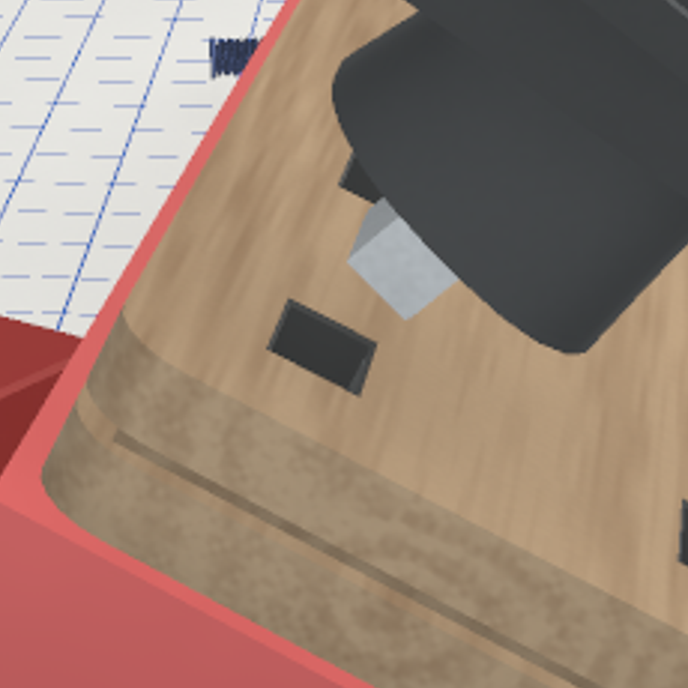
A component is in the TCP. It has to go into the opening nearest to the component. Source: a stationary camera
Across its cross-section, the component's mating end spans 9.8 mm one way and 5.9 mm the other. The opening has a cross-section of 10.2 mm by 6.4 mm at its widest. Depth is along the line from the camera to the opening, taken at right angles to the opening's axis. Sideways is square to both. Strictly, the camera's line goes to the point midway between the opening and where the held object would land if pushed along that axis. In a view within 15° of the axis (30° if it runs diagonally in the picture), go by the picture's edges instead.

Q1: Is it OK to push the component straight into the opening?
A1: Not yet. Tilt the component's back end 20.3° left, pivoting on its tip. Shift the component 1.1 mm left and 1.5 mm to the near side. Then slide it straight in.

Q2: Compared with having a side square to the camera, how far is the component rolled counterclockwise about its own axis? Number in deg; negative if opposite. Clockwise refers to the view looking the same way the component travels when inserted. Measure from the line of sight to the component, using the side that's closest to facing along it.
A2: 10.9

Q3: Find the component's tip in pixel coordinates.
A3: [384, 267]

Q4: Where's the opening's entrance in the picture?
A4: [323, 345]

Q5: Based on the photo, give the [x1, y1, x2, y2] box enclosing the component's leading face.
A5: [346, 216, 420, 320]

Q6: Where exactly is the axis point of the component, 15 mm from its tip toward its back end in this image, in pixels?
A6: [543, 135]

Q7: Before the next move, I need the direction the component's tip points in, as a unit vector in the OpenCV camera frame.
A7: [-0.62, 0.65, 0.44]

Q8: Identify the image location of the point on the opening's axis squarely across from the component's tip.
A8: [366, 265]

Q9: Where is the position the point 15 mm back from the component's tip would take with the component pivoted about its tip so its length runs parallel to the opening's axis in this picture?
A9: [480, 87]

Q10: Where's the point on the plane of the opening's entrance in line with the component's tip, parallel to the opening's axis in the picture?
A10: [341, 347]

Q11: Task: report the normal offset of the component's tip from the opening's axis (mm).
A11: 1.9 mm
